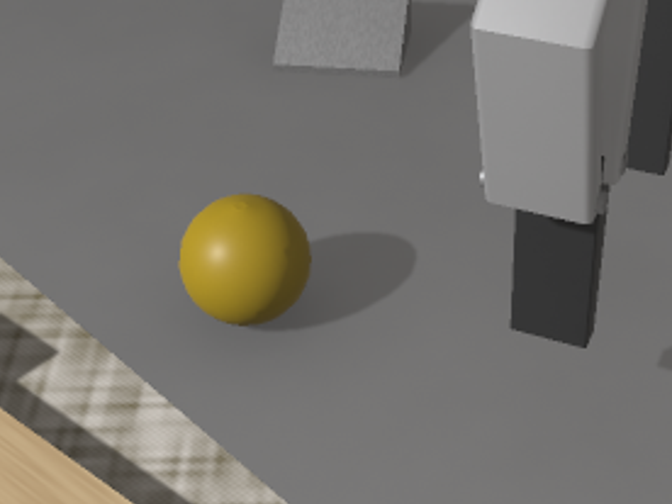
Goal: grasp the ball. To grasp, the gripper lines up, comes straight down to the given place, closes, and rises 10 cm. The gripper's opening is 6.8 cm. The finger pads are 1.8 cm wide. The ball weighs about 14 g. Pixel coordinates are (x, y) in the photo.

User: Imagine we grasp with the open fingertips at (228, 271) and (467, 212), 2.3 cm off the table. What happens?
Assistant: A finger hits the ball on the way in.
